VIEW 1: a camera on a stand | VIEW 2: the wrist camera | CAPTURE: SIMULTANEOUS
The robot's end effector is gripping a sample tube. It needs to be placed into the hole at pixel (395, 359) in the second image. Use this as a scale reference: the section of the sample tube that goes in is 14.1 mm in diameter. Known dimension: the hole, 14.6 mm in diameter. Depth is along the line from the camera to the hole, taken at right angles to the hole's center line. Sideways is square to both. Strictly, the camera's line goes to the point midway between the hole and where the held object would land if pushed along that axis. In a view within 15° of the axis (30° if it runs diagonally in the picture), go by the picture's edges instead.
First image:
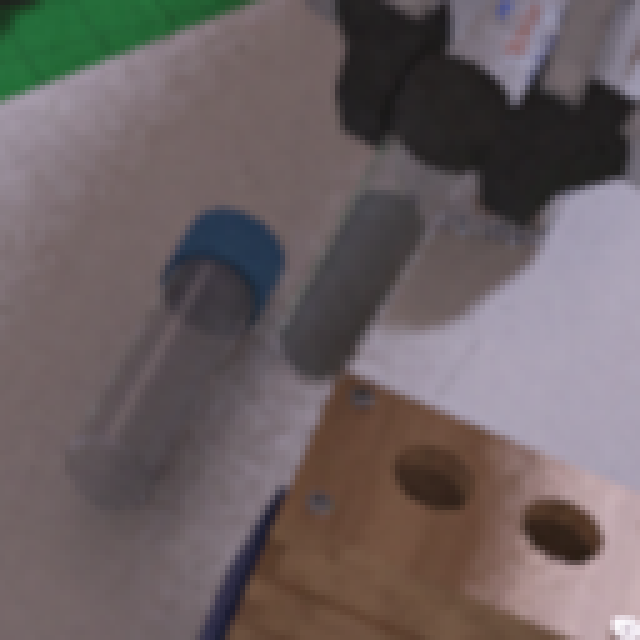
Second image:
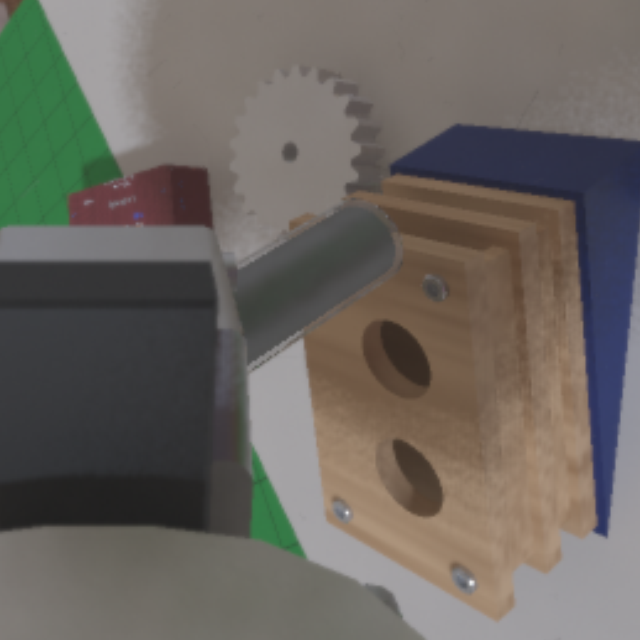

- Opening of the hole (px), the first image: (434, 477)
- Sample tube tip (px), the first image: (308, 356)
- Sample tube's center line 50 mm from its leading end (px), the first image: (426, 157)
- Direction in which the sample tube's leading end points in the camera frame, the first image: [-0.38, 0.61, 0.70]
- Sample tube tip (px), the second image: (370, 236)
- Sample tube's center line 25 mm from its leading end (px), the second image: (261, 304)
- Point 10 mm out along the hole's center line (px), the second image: (358, 381)
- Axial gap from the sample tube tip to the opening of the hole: 9.3 mm
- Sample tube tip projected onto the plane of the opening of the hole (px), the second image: (406, 218)
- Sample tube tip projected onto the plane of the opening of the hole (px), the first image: (293, 393)
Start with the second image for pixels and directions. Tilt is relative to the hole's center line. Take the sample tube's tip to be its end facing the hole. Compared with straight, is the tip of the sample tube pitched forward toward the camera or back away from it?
The tip is pitched forward toward the camera.
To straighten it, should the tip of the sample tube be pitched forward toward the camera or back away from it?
The tip should be pitched back away from the camera.
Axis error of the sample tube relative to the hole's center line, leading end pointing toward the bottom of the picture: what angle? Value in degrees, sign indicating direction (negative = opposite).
-4
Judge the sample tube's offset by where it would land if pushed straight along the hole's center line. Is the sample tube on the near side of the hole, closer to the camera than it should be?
Yes
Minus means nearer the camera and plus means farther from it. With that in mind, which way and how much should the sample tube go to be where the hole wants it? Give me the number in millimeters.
+20.2 mm
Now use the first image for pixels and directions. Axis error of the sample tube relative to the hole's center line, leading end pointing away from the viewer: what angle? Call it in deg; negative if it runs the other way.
1
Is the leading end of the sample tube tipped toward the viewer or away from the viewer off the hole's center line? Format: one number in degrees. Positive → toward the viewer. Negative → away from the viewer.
-1
